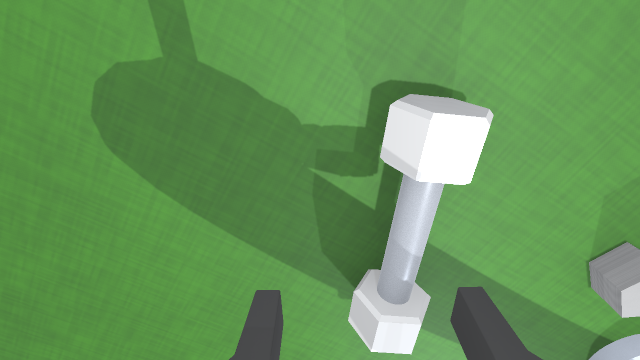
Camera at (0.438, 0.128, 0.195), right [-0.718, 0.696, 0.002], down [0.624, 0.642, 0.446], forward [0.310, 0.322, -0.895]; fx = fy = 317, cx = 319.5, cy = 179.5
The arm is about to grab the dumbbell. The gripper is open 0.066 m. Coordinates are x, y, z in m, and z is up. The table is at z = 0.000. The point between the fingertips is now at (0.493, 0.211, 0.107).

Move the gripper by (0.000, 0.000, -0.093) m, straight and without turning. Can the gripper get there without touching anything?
No

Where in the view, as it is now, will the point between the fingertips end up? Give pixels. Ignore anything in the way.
(348, 190)

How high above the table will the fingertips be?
0.015 m

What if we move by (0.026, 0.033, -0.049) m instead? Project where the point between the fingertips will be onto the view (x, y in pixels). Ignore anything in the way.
(358, 289)

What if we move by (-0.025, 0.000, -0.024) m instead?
(404, 231)
